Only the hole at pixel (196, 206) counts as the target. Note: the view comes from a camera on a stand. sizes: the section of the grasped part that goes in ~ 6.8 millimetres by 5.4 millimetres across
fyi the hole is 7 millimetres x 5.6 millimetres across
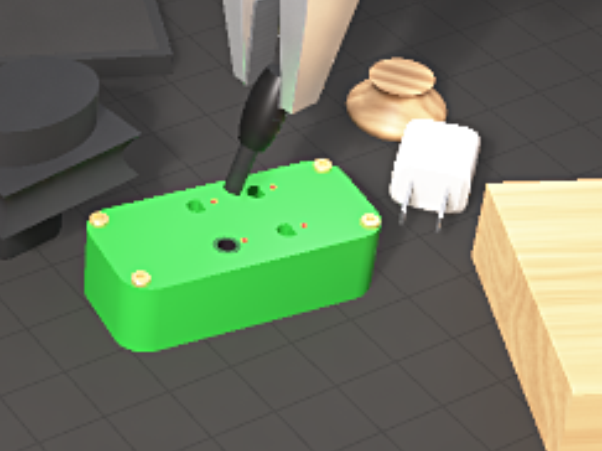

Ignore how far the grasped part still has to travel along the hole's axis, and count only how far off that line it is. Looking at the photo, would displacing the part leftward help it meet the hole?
Yes

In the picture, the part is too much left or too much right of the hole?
Too much right

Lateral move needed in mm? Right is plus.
-11.2 mm

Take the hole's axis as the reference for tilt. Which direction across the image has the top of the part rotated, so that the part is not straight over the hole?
Right

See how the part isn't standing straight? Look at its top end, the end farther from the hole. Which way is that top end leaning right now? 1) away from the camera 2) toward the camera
1

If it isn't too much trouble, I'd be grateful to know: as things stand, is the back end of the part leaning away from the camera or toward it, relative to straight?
Away
